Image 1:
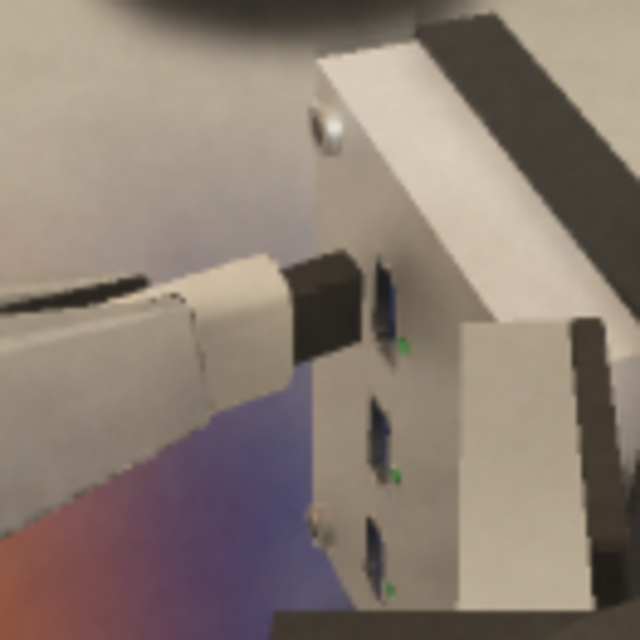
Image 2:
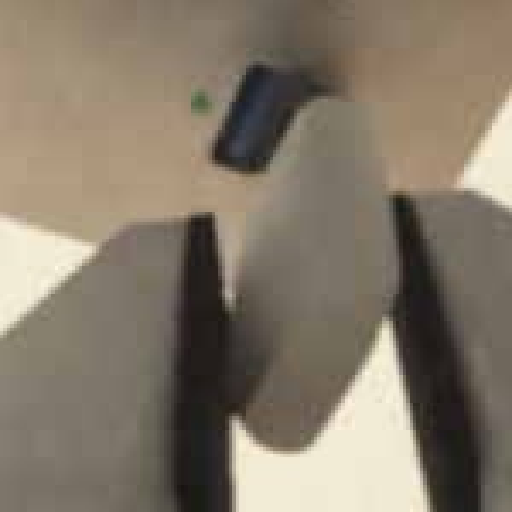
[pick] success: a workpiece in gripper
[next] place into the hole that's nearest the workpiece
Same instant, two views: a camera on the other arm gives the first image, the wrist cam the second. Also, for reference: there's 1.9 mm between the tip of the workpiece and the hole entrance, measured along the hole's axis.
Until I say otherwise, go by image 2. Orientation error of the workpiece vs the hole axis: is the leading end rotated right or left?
right

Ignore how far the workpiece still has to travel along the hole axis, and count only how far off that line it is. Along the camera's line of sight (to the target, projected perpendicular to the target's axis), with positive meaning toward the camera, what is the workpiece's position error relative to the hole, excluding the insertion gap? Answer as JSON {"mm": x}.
{"mm": -1.9}

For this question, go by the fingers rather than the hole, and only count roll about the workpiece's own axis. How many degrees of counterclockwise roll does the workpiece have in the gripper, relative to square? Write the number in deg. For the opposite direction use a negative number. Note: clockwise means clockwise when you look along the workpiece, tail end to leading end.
-32

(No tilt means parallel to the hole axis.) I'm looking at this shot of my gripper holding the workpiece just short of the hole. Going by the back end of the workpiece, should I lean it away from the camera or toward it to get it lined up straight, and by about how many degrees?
Away from the camera, 4°

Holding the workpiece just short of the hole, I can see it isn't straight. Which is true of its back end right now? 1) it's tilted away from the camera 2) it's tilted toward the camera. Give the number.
2
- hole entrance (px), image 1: (385, 313)
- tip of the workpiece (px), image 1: (352, 296)
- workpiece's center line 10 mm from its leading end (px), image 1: (273, 322)
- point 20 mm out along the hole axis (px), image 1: (213, 354)
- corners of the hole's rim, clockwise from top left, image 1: (377, 257), (397, 288), (393, 369), (374, 338)
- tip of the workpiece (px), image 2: (307, 138)
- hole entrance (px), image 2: (254, 121)
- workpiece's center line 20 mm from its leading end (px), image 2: (307, 237)
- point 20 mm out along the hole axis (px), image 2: (266, 227)
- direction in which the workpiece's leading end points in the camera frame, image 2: [0.04, -0.46, 0.89]
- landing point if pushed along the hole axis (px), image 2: (306, 130)
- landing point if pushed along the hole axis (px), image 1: (367, 292)

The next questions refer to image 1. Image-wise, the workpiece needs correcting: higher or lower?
Lower

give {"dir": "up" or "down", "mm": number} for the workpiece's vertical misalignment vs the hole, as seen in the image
{"dir": "up", "mm": 2.8}

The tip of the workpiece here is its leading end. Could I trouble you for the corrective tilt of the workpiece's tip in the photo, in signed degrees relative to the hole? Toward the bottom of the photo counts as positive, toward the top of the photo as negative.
+5°
